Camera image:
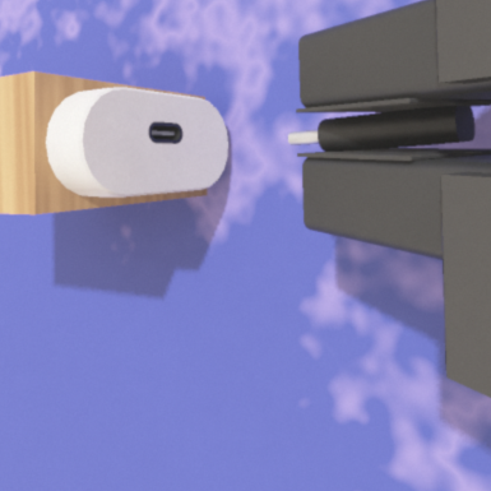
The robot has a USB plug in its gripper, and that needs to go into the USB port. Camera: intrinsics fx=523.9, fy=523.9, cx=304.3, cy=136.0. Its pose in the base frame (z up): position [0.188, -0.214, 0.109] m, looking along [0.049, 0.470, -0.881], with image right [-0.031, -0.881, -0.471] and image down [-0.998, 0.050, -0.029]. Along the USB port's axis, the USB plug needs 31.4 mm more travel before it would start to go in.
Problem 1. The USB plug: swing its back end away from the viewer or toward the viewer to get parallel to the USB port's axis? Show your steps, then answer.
If it were straight, the USB plug would be seen about 61° from end-on
It's seen about 57° from end-on
Its back end leans 61 - 57 = 4° toward the viewer, so its tip points away from the viewer
Answer: away
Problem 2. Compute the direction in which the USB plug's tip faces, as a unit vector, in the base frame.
[-0.03, 1.00, -0.08]
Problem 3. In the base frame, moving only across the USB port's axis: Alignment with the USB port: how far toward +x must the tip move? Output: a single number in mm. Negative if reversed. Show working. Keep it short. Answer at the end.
Move toward the bottom of the picture ≈ -2.7 mm, along [-1.00, 0.00, -0.07]
Move away from the viewer ≈ -1.1 mm, along [0.07, 0.00, -1.00]
x: -2.7 × -1.0 + -1.1 × 0.07 = 2.6 mm
Answer: 2.6
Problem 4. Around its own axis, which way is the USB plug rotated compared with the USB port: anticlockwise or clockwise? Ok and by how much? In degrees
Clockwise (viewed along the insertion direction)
3 degrees anticlockwise
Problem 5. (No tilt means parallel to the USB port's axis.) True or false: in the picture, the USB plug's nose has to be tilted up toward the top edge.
True
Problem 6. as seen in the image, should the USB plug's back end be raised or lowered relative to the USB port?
it should be lowered.
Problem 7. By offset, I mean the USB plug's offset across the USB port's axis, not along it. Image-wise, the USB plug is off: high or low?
Low
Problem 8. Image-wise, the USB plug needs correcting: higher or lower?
Higher
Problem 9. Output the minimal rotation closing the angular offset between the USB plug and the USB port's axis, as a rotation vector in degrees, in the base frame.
[5, 0, -1]
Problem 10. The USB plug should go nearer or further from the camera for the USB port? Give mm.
Nearer, 1.1 mm.
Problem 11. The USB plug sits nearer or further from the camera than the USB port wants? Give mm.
Further, 1.1 mm.
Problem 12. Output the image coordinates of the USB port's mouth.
(166, 132)
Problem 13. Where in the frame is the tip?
(299, 138)
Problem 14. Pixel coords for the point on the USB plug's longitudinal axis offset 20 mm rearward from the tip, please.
(400, 129)
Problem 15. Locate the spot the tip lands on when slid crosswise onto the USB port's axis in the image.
(295, 123)
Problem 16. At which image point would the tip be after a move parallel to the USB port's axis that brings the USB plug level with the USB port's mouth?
(170, 145)
